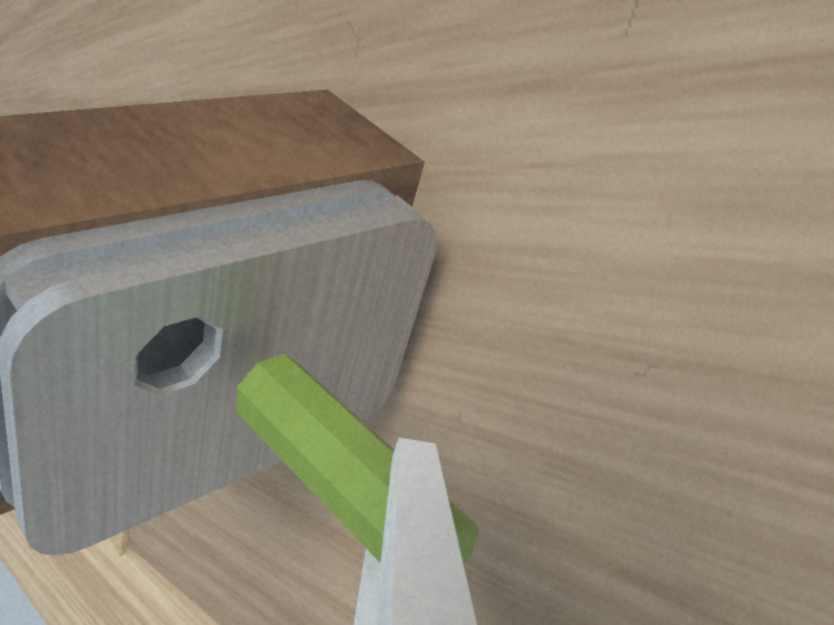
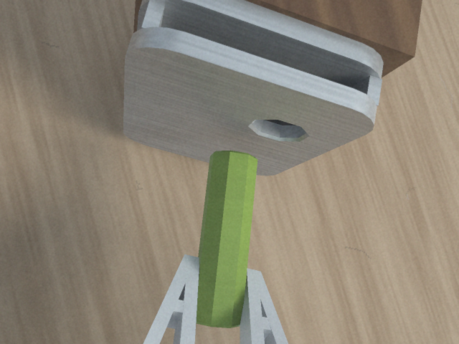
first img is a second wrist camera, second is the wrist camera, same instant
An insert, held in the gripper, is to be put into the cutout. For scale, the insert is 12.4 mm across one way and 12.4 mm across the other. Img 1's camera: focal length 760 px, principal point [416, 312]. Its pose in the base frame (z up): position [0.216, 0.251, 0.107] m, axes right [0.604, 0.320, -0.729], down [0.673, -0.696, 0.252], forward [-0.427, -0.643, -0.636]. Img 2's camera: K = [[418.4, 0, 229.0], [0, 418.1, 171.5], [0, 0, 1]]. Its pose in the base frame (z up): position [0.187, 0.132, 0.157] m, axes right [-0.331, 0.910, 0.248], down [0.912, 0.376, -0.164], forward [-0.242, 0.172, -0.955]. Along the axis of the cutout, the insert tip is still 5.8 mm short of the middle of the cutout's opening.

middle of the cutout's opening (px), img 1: [179, 356]
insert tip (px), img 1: [266, 385]
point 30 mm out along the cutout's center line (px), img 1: [285, 489]
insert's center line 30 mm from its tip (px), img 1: [379, 495]
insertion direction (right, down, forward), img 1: [-0.64, -0.58, 0.50]
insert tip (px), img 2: [233, 155]
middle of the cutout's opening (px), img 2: [278, 131]
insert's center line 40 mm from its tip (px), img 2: [217, 305]
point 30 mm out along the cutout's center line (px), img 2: [254, 248]
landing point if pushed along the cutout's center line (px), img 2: [238, 136]
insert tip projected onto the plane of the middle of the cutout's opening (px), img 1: [248, 364]

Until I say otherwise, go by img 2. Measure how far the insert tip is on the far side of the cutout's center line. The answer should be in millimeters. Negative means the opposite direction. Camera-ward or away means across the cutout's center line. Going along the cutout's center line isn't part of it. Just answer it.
11.1

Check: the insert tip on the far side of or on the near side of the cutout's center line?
far side

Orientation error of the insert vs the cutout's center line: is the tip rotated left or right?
left

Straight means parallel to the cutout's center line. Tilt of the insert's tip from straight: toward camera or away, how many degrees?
Toward, 1.9°
